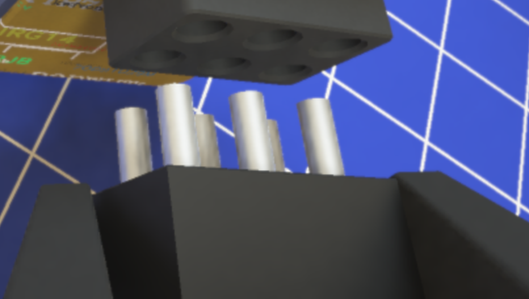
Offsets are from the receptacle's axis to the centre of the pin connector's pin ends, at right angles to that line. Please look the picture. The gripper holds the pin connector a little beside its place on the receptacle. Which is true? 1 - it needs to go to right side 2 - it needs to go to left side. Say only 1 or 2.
1

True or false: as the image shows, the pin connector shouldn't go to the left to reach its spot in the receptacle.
True
